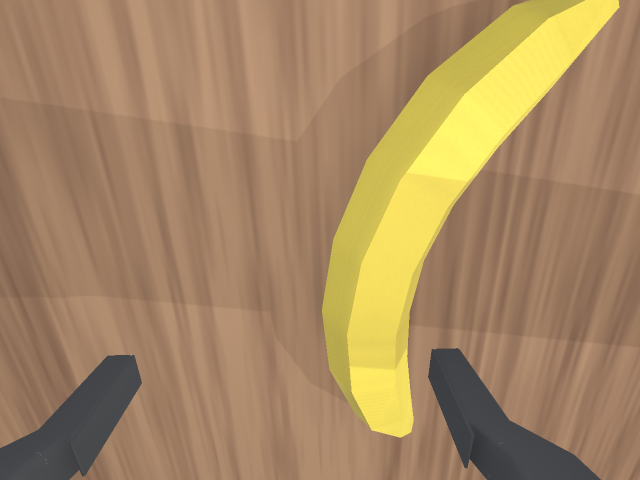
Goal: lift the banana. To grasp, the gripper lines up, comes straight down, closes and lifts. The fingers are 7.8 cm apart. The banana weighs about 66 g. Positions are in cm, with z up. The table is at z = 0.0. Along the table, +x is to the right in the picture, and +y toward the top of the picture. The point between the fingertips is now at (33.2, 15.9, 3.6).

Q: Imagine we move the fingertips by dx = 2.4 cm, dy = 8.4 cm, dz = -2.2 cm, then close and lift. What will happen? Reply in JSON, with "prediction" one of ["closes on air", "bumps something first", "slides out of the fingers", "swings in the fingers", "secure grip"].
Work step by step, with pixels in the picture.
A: Open fingertips: (214, 22) and (544, 16)
Their height above the table: 1.4 cm
Way in: a finger hits the banana at (556, 34).
Answer: {"prediction": "bumps something first"}

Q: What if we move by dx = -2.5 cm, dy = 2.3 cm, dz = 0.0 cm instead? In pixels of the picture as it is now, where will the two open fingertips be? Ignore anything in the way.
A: (17, 295) and (339, 289)

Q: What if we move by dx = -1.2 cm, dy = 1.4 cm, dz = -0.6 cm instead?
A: (94, 310) and (384, 305)

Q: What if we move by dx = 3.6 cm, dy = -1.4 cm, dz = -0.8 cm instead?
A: (278, 385) and (532, 380)

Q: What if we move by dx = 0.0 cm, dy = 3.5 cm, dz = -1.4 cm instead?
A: (137, 226) and (429, 221)

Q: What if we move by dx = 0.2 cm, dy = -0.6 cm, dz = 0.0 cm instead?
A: (149, 386) and (433, 380)
